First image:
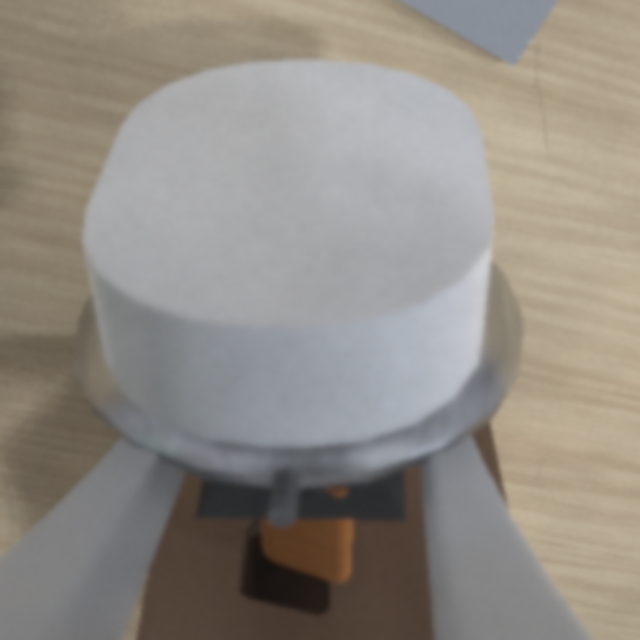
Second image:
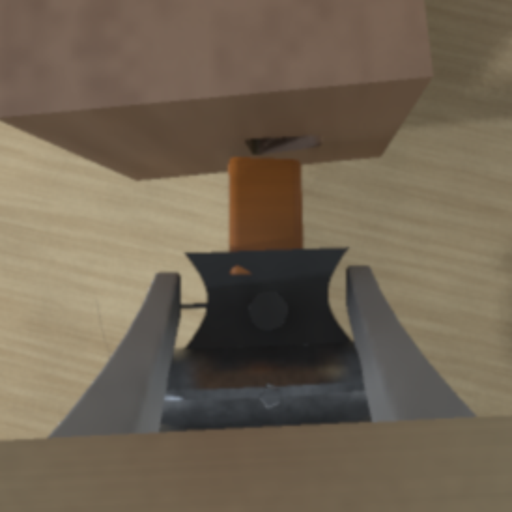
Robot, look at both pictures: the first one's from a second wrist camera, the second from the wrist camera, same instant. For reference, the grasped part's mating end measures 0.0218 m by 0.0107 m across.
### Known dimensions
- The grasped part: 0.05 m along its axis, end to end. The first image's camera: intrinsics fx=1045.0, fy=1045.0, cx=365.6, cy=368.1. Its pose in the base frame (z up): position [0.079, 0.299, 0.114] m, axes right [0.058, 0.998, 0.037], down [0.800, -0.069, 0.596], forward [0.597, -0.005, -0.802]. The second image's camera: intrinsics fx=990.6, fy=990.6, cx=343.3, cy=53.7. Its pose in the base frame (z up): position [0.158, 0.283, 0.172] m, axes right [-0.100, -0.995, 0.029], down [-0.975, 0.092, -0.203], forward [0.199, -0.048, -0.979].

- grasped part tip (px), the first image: x=310, y=517
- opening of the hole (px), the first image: x=285, y=548
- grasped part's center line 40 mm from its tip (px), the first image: x=299, y=251
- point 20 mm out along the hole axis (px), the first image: x=267, y=426
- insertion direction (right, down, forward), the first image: [0.06, 0.80, 0.60]
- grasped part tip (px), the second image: x=265, y=167
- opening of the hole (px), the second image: x=285, y=144
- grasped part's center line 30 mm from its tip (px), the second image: x=269, y=371
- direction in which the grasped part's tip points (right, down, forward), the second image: [-0.04, -0.97, 0.26]
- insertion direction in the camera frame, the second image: [-0.10, -0.97, 0.20]
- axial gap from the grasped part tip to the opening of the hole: 2.9 mm
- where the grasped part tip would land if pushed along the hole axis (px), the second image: x=263, y=148
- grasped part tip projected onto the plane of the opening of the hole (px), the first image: x=312, y=533

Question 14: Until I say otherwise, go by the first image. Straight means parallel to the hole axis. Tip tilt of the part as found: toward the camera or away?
As found, the tip is tilted 3.8° away from the camera.

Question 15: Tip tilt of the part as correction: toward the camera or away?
As correction, the tip should be tilted 3.8° toward the camera.

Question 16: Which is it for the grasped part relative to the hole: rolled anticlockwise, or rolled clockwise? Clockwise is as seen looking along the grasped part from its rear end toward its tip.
clockwise

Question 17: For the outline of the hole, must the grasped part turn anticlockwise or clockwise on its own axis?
anticlockwise

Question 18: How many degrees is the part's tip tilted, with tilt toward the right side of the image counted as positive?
-3.2°

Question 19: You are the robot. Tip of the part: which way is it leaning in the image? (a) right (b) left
b

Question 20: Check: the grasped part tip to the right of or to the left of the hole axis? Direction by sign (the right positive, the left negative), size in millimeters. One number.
3.6

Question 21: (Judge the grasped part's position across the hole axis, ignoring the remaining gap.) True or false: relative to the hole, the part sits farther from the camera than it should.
True

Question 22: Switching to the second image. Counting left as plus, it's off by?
3.3 mm

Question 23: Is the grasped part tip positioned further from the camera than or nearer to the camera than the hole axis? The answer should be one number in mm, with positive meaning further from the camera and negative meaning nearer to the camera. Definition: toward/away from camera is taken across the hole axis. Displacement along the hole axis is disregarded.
2.3

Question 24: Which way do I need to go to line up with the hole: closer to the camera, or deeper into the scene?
Closer to the camera.

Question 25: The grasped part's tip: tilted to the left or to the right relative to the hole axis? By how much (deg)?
right, 3.7 deg
